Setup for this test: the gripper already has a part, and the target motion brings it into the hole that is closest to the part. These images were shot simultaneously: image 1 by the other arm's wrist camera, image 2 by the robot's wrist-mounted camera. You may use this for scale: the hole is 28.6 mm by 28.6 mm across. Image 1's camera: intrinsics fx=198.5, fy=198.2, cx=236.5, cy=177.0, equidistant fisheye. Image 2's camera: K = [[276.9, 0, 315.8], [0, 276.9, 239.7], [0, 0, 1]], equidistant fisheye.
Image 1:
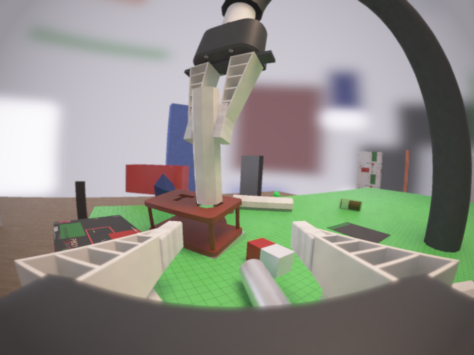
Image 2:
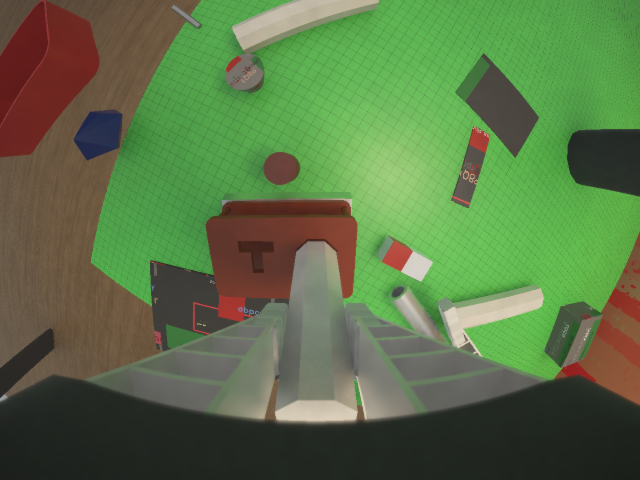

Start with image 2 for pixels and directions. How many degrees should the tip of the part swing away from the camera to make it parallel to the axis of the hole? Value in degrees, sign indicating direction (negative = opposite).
0
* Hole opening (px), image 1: (209, 203)
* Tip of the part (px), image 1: (209, 201)
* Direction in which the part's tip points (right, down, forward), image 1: [0.02, 0.98, 0.21]
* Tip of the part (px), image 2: (316, 259)
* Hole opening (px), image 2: (316, 257)
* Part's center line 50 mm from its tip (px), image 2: (316, 303)
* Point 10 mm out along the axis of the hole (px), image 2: (316, 264)
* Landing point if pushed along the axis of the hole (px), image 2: (316, 257)
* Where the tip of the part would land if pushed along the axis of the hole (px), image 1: (209, 203)
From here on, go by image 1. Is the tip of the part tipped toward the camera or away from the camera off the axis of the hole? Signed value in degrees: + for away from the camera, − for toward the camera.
0
